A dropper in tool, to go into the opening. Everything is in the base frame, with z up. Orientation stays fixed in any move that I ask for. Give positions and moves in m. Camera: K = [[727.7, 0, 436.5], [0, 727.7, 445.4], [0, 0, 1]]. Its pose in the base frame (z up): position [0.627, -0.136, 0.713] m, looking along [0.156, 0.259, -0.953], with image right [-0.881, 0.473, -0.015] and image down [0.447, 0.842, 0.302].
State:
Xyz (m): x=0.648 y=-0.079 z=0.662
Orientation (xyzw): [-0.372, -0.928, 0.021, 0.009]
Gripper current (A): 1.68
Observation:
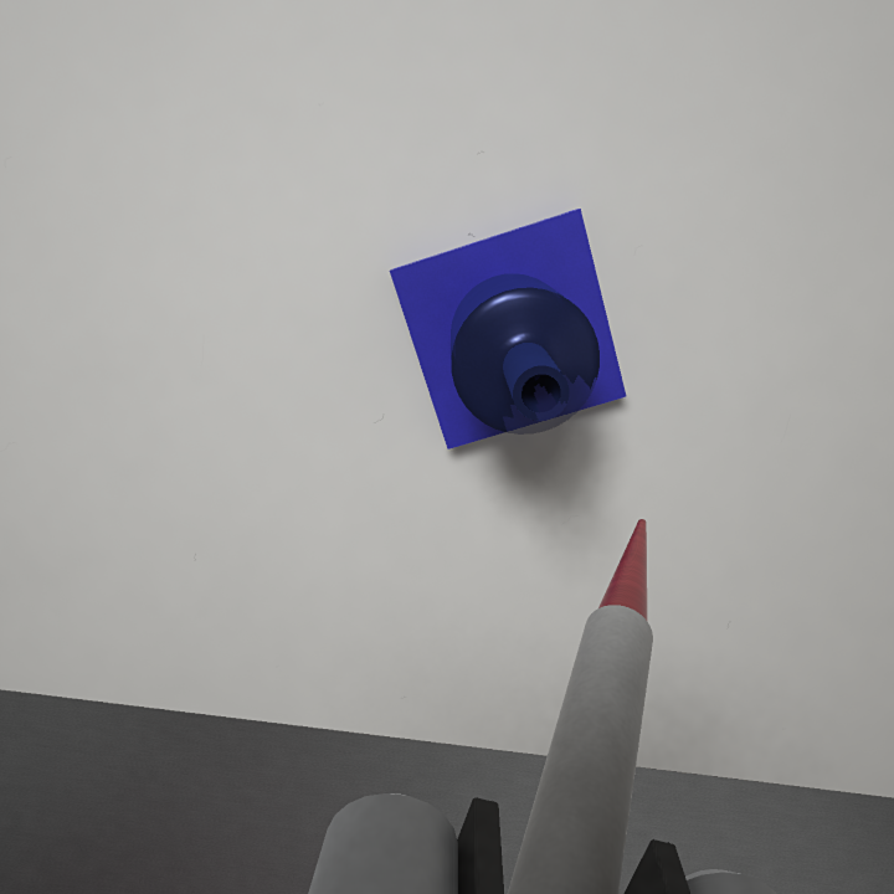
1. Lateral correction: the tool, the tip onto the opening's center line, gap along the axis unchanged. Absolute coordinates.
x=0.654 y=-0.092 z=0.662
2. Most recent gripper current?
1.68 A
